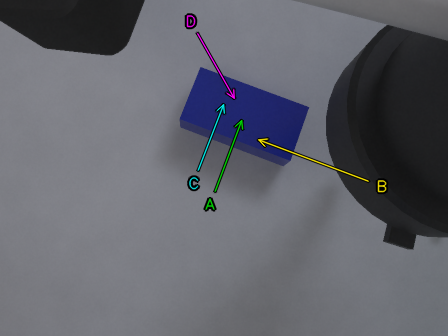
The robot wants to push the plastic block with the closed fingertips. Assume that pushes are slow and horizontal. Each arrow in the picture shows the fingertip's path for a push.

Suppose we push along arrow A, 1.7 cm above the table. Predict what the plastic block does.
It slides along with almost no turn.
